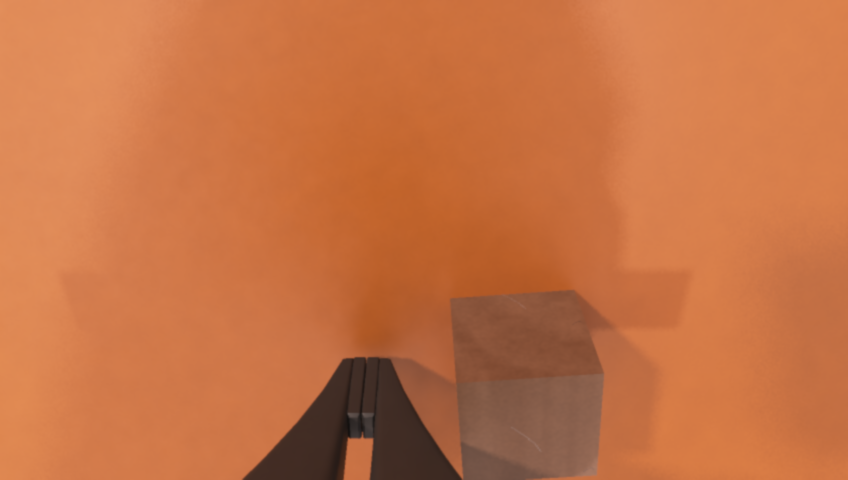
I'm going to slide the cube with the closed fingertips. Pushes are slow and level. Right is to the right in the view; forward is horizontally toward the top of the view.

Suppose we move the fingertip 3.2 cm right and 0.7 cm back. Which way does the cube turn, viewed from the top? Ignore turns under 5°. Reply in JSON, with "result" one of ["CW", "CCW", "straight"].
{"result": "CCW"}

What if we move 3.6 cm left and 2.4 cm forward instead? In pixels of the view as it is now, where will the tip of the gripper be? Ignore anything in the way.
(159, 263)
